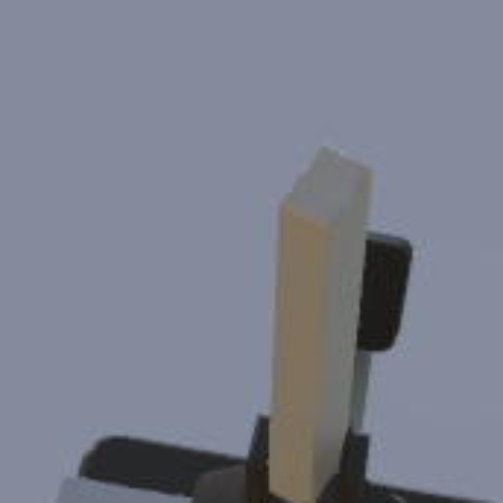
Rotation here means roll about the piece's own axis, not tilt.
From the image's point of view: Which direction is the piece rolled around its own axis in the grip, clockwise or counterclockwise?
clockwise

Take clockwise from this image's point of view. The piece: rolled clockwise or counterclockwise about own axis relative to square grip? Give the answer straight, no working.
clockwise

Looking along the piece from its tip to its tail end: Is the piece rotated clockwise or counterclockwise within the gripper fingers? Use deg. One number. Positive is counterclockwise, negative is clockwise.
-19
